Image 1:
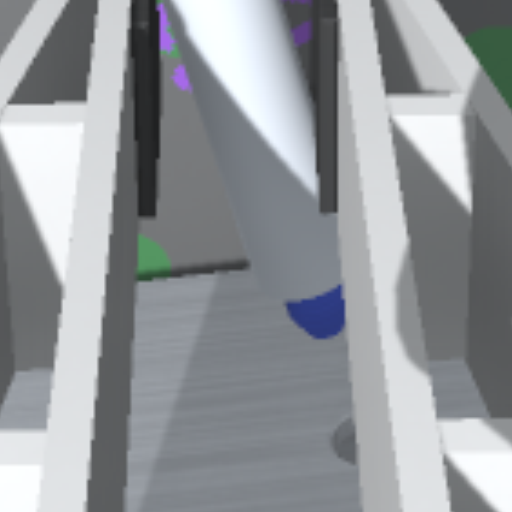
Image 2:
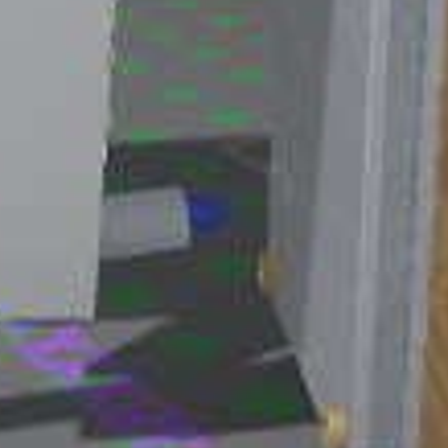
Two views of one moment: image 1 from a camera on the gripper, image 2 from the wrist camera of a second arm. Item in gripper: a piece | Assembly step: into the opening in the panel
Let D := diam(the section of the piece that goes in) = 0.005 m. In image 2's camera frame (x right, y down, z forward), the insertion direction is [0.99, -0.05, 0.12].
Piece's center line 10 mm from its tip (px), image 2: [152, 221]
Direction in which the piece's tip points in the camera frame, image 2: [0.96, -0.14, 0.24]
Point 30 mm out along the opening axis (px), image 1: [324, 114]
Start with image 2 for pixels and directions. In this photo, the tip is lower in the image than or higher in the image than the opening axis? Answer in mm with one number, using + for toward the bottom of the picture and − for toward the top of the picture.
+2.9
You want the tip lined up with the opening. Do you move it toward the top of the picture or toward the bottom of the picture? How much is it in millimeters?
2.9 mm up
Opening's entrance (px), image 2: [288, 185]
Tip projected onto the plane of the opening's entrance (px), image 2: [290, 207]
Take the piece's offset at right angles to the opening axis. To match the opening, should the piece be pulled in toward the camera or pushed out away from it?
Pushed out
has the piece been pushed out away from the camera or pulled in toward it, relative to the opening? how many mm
pulled in toward the camera, 1.1 mm
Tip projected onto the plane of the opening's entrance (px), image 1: [339, 418]
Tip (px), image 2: [224, 210]
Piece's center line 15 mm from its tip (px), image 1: [275, 167]
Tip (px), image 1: [326, 326]
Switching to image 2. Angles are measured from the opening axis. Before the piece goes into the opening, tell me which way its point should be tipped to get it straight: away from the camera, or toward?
Toward
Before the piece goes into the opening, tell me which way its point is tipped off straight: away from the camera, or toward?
Away
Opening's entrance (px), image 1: [368, 435]
